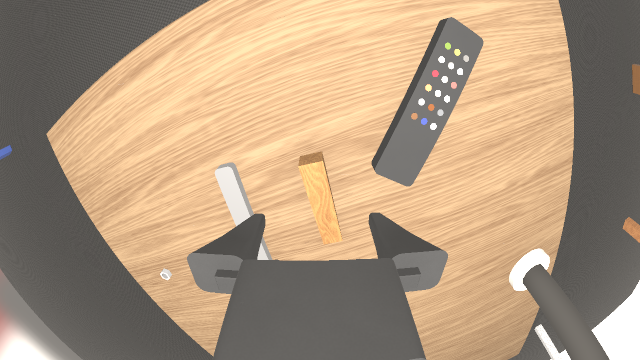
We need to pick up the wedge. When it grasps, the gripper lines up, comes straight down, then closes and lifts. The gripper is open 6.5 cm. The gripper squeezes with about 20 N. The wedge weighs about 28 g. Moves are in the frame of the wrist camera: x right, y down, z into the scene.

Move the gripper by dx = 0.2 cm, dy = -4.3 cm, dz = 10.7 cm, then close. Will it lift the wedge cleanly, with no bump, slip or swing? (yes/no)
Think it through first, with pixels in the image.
Open fingertips: (288, 162) and (352, 161)
Their height above the table: 1.3 cm
Way in: clear.
The fingers overlap it by 1.6 cm from their tips.
Width at the pads: 2.5 cm
Once gripped, the pads press on it head-on.
Weight: about 28 g
Center of mass: (320, 193), 4.0 cm horizontally from the middle of where it's gripped
The pads can hold that.
Answer: yes
